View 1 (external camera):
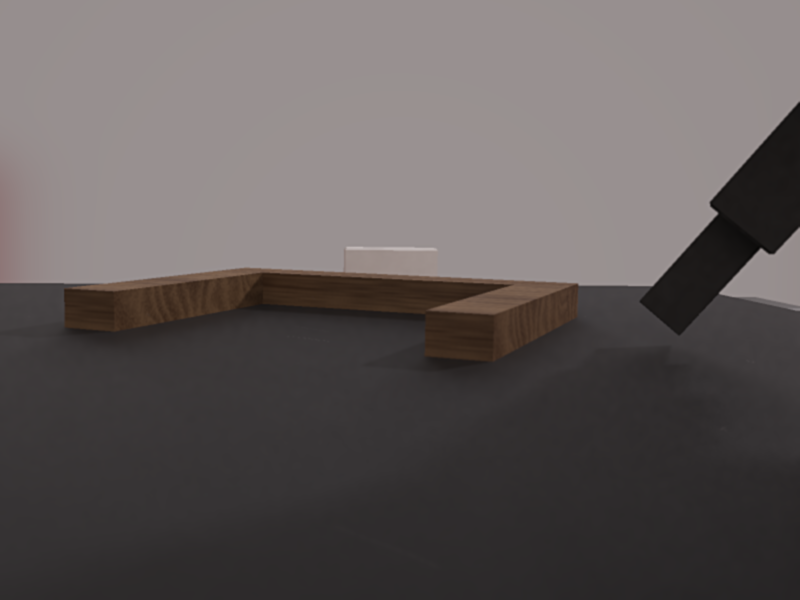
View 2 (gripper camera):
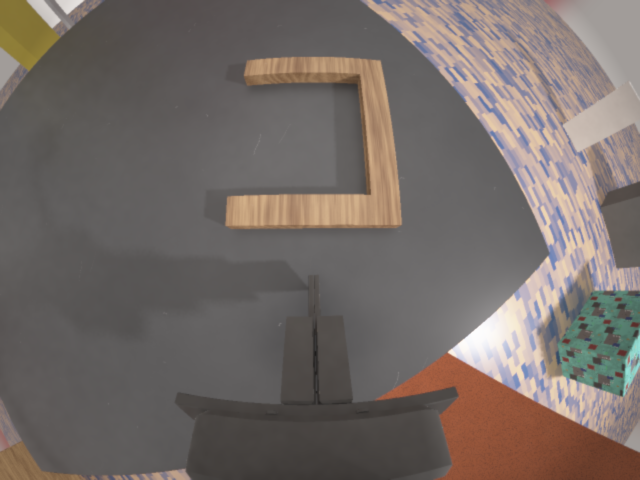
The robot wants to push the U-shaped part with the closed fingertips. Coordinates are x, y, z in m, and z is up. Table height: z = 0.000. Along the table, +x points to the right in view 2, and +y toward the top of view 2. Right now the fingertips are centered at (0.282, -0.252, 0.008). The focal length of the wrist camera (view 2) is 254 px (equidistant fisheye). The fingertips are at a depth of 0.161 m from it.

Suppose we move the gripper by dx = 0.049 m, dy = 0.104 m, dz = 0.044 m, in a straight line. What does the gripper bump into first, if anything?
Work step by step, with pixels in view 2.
Path of the gripper's tip: (314, 284) to (397, 105)
Height above the table: 0.008 m to 0.052 m
Nothing is in the way.
Answer: Nothing
